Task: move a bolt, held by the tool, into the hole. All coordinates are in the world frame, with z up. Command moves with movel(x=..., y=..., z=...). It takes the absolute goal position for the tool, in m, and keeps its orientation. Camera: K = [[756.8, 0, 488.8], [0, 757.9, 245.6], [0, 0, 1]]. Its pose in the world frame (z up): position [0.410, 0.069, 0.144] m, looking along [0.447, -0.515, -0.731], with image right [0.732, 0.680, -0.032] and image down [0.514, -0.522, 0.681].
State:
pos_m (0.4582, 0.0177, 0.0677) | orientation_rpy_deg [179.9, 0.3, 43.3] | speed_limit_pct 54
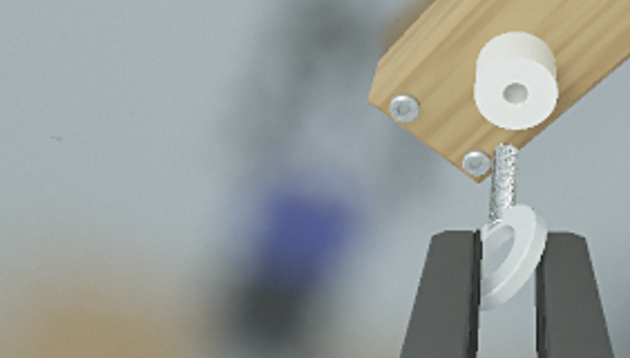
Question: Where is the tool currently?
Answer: (0.4582, 0.0177, 0.0677)
